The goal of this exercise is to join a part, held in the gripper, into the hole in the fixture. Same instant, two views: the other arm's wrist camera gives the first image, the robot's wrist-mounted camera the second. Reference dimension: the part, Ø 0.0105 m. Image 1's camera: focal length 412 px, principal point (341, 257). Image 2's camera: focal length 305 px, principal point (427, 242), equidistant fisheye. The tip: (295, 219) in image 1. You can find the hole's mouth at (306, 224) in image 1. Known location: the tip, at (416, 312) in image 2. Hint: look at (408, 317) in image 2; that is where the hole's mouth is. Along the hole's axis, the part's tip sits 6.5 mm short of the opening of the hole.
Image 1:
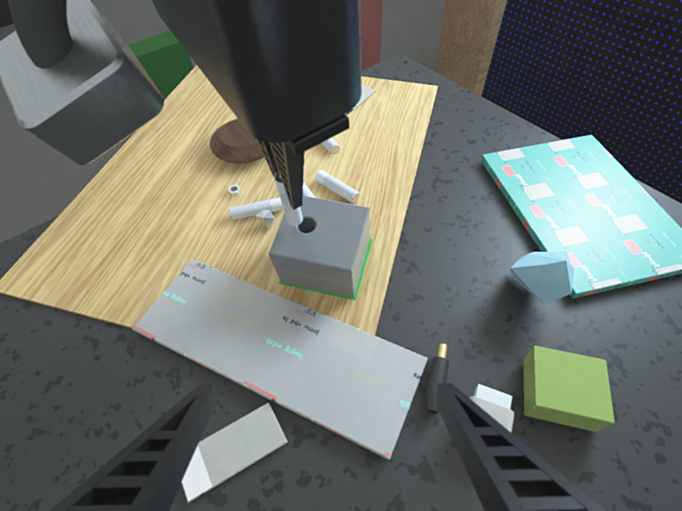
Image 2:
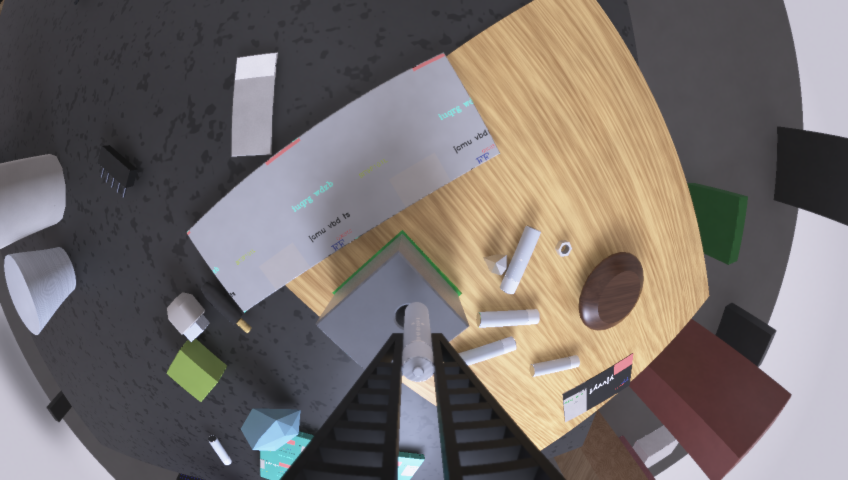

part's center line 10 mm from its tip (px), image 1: (292, 210)
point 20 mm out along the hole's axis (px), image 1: (302, 207)
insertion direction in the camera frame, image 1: [0.06, 0.49, 0.87]
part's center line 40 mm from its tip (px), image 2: (417, 363)
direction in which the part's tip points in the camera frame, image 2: [-0.04, -0.20, 0.98]
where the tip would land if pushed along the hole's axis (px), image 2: (416, 306)
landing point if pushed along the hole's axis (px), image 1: (296, 225)
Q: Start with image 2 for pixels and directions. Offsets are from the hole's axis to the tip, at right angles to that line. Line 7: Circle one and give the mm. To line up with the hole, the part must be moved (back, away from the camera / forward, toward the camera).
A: Back, away from the camera, 6 mm
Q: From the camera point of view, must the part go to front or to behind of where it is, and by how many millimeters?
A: To behind, 6 mm
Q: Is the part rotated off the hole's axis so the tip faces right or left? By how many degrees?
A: 0°
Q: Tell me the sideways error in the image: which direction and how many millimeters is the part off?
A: Right, 4 mm
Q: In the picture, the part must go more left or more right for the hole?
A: More left
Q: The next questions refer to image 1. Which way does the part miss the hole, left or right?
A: left
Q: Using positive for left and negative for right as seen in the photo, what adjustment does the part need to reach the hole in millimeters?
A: -7 mm
